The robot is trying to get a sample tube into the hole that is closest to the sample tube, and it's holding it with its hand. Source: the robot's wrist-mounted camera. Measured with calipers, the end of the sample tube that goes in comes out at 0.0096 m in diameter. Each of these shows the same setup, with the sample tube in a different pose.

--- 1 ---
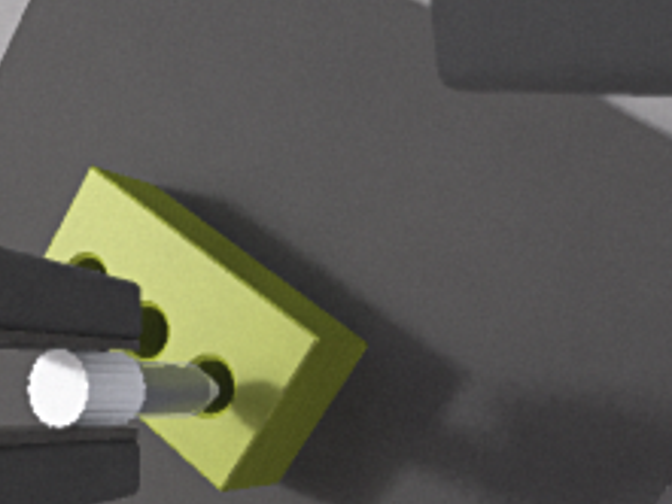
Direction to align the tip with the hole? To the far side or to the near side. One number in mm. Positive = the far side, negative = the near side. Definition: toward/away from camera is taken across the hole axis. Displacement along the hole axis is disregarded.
2.2
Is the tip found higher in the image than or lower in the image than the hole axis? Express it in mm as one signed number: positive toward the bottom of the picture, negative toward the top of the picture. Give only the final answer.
0.8
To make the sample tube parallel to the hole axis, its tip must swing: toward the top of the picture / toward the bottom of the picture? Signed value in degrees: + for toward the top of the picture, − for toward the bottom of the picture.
0

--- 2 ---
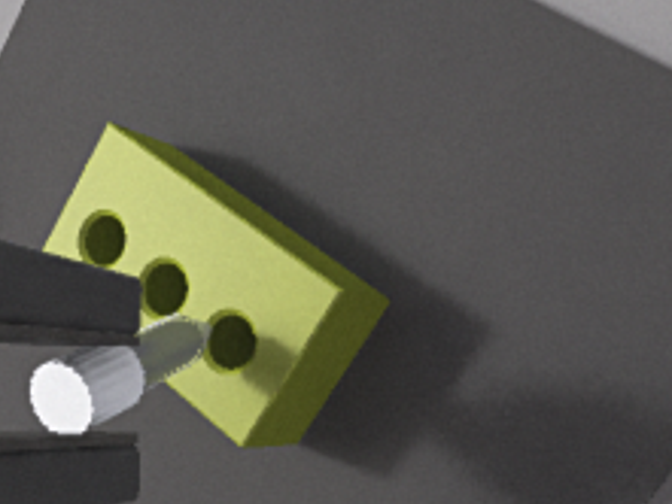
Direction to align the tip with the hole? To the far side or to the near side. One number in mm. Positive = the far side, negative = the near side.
-3.4
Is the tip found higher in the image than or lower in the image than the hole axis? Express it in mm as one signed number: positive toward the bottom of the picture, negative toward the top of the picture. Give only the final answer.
-2.0
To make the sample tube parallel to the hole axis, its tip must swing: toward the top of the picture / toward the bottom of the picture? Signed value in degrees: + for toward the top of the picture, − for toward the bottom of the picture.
-18
